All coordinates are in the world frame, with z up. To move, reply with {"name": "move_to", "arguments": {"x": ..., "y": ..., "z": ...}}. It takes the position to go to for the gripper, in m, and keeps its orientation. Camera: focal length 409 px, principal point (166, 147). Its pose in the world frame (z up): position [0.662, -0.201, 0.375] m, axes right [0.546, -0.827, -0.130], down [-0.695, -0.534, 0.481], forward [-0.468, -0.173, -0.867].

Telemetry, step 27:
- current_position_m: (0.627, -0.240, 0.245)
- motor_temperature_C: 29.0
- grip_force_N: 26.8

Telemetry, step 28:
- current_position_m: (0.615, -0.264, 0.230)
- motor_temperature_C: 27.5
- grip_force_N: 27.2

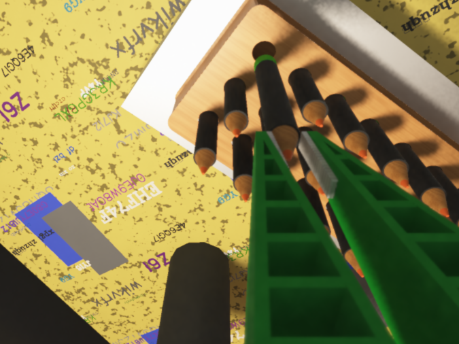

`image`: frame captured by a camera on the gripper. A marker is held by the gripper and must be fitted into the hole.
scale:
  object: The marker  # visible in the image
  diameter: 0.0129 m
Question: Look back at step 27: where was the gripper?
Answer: (0.627, -0.240, 0.245)

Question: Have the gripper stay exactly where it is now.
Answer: {"name": "move_to", "arguments": {"x": 0.615, "y": -0.264, "z": 0.230}}

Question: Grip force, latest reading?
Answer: 27.2 N

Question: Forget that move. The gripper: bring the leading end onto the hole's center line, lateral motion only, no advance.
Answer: {"name": "move_to", "arguments": {"x": 0.619, "y": -0.261, "z": 0.230}}
